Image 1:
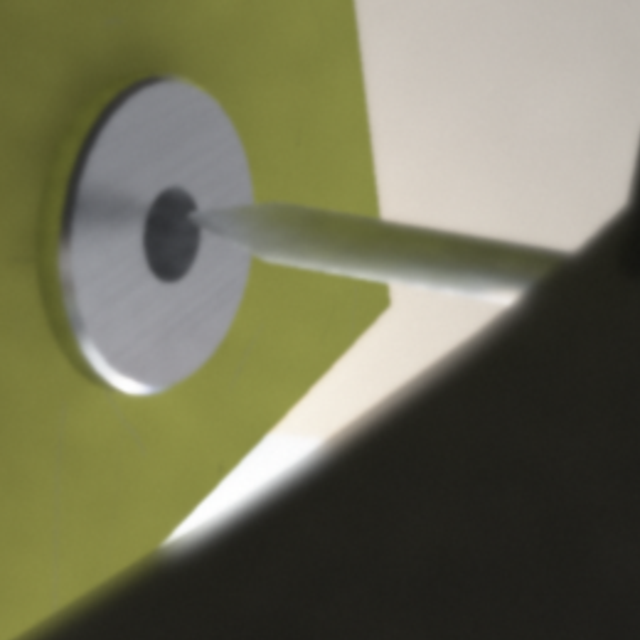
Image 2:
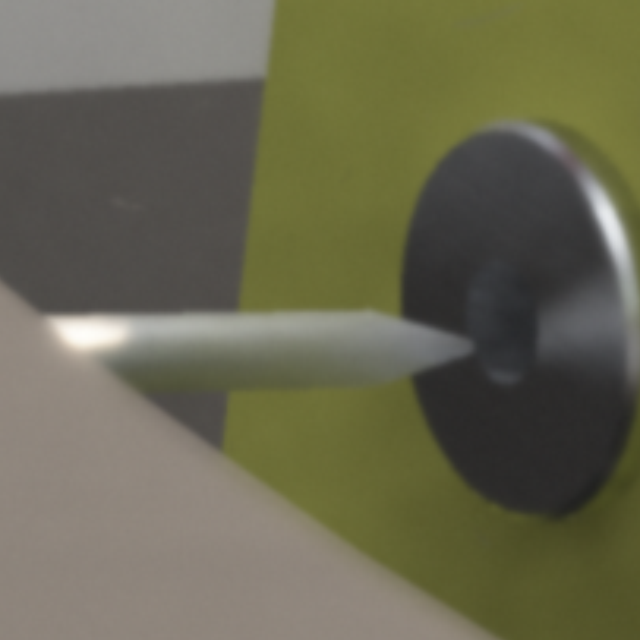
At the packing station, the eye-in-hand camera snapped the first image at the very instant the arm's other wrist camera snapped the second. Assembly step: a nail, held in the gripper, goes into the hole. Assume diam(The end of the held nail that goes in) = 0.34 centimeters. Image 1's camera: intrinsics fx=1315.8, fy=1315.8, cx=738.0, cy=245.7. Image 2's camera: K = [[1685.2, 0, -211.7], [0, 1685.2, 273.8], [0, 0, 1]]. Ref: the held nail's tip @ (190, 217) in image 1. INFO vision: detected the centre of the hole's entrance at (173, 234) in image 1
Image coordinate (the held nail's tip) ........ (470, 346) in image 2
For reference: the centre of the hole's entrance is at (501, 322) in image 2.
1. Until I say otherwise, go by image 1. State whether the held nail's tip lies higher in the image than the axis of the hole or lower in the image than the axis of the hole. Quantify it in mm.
higher, 1.1 mm
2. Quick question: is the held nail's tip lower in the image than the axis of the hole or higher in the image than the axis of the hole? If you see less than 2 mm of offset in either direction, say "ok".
ok
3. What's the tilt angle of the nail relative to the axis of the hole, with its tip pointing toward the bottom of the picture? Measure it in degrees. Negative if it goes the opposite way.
-5
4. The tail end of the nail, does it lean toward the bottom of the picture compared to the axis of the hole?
yes
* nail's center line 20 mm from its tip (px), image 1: (525, 275)
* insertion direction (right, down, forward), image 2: [0.98, -0.07, 0.16]
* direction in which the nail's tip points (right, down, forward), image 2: [0.97, -0.01, 0.23]
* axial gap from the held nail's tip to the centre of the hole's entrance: 1.3 mm
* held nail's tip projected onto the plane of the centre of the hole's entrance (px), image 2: (495, 344)
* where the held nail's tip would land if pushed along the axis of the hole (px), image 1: (170, 215)
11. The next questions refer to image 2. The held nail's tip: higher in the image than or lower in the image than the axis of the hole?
lower
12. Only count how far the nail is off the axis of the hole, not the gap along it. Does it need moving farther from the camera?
No.
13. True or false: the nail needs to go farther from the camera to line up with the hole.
False
